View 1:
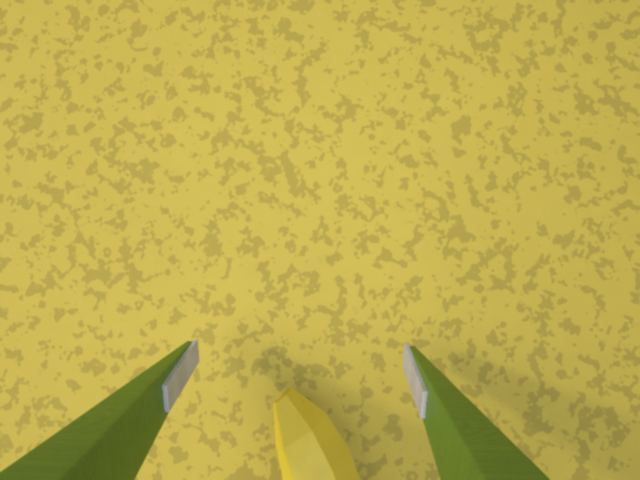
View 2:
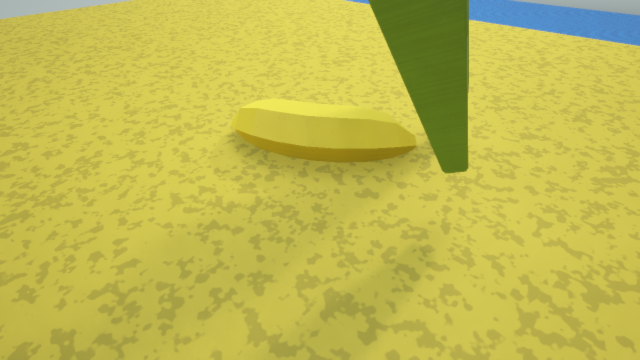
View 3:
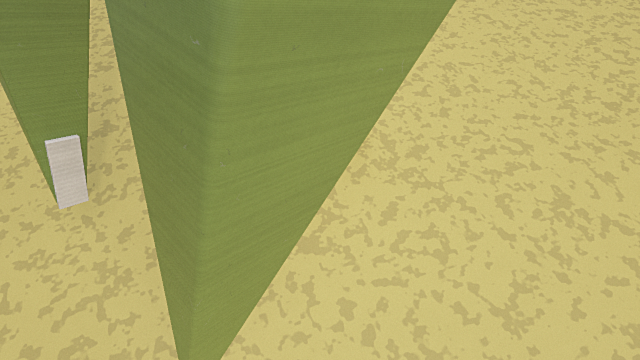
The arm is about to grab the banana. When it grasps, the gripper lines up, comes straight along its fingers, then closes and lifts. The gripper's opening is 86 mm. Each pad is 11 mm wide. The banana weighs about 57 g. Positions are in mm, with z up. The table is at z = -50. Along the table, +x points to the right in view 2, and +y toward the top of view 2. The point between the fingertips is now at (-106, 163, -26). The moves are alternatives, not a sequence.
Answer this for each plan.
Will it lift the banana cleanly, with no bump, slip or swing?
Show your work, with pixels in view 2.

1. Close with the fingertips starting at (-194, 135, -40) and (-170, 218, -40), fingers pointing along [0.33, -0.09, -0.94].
Open fingertips: (291, 177) and (333, 106)
Their height above the table: 10 mm
Way in: clear.
The fingers overlap it by 21 mm from their tips.
Width at the pads: 32 mm
Once gripped, the pads press on it head-on.
Weight: about 57 g
Center of mass: (315, 130)
The pads can hold that.
Answer: Yes.

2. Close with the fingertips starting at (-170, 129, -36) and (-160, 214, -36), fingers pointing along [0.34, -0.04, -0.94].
Open fingertips: (341, 178) and (349, 103)
Their height above the table: 14 mm
Way in: clear.
The fingers overlap it by 17 mm from their tips.
Width at the pads: 32 mm
Once gripped, the pads press on it head-on.
Weight: about 57 g
Center of mass: (315, 130)
The pads can hold that.
Answer: Yes.

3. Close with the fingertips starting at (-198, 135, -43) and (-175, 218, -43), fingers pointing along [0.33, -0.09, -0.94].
Open fingertips: (282, 182) and (326, 110)
Their height above the table: 7 mm
Way in: clear.
The fingers overlap it by 24 mm from their tips.
Width at the pads: 32 mm
Once gripped, the pads press on it head-on.
Weight: about 57 g
Center of mass: (315, 130)
The pads can hold that.
Answer: Yes.

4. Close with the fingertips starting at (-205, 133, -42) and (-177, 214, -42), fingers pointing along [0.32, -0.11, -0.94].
Open fingertips: (268, 184) and (323, 112)
Their height above the table: 8 mm
Way in: clear.
The fingers overlap it by 23 mm from their tips.
Width at the pads: 32 mm
Once gripped, the pads press on it head-on.
Weight: about 57 g
Center of mass: (315, 130)
The pads can hold that.
Answer: Yes.

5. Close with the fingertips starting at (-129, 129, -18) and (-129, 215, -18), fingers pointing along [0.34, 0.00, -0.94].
Open fingertips: (432, 144) and (399, 75)
Their height above the table: 32 mm
Way in: clear.
Between the pads: nothing. They close 14 mm to the side of it.
Answer: No.

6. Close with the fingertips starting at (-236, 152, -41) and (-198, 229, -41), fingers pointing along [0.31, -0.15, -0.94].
Open fingertips: (213, 161) and (294, 101)
Their height above the table: 9 mm
Way in: clear.
The fingers overlap it by 15 mm from their tips.
Width at the pads: 29 mm
Once gripped, the pads press on it about 10° from head-on.
Weight: about 57 g
Center of mass: (315, 130)
The pads can hold that.
Answer: Yes.

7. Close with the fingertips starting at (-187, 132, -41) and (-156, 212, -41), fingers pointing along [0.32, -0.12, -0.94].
Open fingertips: (305, 184) and (355, 112)
Their height above the table: 9 mm
Way in: clear.
The fingers overlap it by 23 mm from their tips.
Width at the pads: 35 mm
Once gripped, the pads press on it about 15° from head-on.
Weight: about 57 g
Center of mass: (315, 130)
The pads can hold that.
Answer: Yes.
